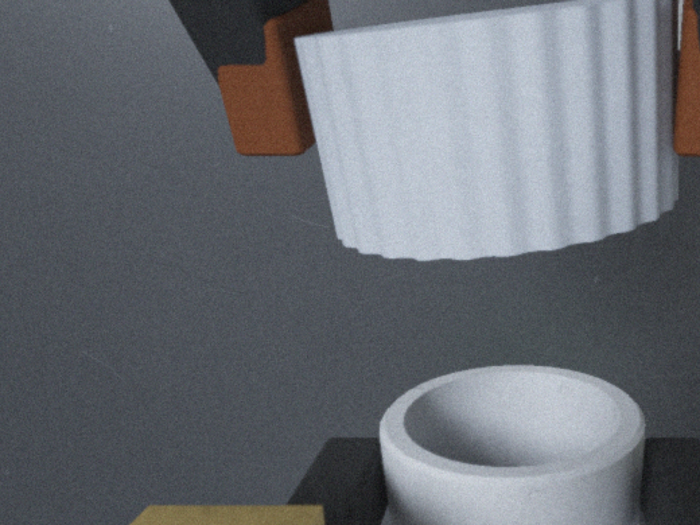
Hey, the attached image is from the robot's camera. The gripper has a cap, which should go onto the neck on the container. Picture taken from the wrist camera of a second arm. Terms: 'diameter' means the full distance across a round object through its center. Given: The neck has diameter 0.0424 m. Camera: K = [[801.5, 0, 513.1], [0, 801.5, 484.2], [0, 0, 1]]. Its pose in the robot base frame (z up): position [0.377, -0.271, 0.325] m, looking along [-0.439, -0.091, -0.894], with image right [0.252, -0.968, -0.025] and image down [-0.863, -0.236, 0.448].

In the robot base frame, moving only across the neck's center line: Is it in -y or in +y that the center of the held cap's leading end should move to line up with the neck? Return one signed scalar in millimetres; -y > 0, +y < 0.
0
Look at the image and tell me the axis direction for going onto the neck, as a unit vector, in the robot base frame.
[-0.96, -0.27, -0.07]
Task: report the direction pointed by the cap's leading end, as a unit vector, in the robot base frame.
[-0.93, -0.35, -0.09]
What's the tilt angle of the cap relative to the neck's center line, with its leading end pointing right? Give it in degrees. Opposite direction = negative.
+5
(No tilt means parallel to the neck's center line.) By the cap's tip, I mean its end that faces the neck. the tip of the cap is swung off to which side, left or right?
right
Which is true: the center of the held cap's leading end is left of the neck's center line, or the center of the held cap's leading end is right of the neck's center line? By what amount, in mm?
0 mm
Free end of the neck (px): (511, 413)
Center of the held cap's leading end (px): (506, 209)
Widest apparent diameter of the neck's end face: 255 px
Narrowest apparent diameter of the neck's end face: 112 px
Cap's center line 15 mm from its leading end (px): (493, 91)
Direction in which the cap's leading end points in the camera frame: [0.10, 0.85, 0.52]
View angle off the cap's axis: 78 degrees
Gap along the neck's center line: 32 mm
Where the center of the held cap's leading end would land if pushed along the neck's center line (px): (511, 413)
